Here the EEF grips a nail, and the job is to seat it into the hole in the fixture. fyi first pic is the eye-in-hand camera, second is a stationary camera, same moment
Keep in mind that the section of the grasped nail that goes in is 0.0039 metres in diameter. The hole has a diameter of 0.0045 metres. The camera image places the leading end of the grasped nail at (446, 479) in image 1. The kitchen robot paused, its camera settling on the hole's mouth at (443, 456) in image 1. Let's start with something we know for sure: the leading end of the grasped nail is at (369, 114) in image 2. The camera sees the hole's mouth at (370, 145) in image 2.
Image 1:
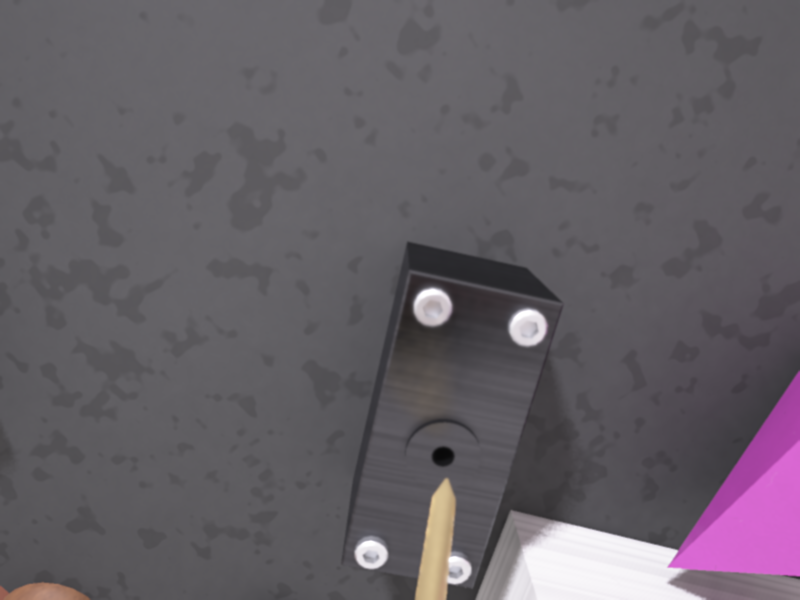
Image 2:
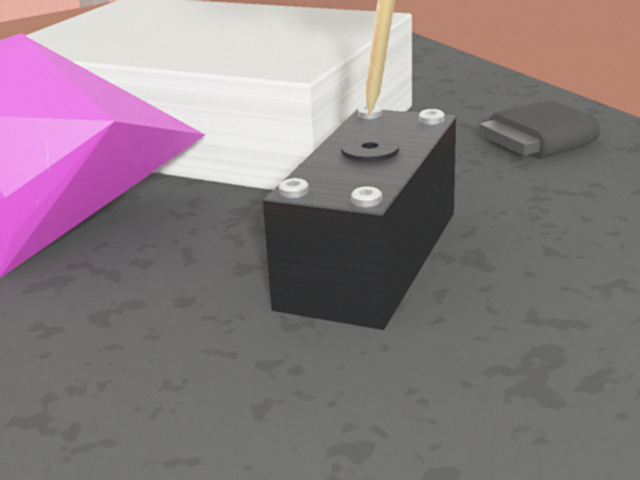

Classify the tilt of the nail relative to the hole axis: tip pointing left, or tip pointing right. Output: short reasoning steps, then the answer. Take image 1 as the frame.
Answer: Tip at (446, 479)
20 mm back along its center line: (435, 563)
If it were straight, that would be at (458, 563)
The difference has a component of 22.9 px left
At about 7.01 px/mm, that's 22.9 / 7.01 = 3.3 mm
Its tail end leans asin(3.3 / 20) = 9° that way, so its tip points right
Answer: right
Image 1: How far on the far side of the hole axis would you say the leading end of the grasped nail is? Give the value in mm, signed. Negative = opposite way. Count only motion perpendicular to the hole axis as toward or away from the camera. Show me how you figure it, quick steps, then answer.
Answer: Image 1: tip at (446, 479), hole at (443, 456)
Image 2: tip at (369, 114), hole at (370, 145)
Let g be the gap along the axis, d the offset away from image 1's camera, and s the offset to the right in image 1
s ≈ 0.1 mm
In image 1 it looks 4.0 mm out along the axis: 0.54 g + 0.84 d = 4.0
In image 2 it looks 7.5 mm out along the axis: 0.93 g + 0.36 d - 0.01 s = 7.5
Solving: g = 8.3 mm, d = -0.6 mm
Answer: -0.6
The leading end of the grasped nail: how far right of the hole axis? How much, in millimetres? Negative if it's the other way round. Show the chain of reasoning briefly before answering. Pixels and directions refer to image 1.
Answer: Tip at (446, 479), hole at (443, 456)
Gap along the axis ≈ 8.3 mm
Pushed straight in, it lands at (443, 453)
Its miss has a component of 0.4 px right
Scale that way ≈ 5.18 px/mm
Offset = 0.4 / 5.18 = 0.1 mm
Answer: 0.1
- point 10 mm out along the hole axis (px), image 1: (447, 488)
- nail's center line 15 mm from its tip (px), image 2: (378, 56)
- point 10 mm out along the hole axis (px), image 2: (369, 107)
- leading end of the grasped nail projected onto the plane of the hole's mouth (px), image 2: (369, 146)
